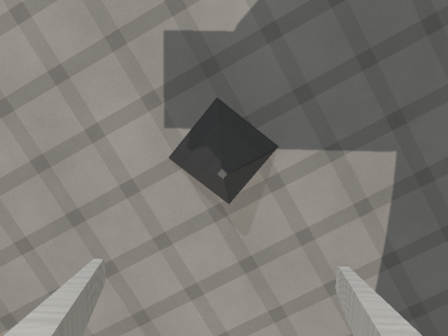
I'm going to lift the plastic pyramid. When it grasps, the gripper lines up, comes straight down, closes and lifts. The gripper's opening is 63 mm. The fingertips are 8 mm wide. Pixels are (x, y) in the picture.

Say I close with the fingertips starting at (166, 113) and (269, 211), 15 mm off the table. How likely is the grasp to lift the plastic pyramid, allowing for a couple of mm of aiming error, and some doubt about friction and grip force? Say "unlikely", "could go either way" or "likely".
likely
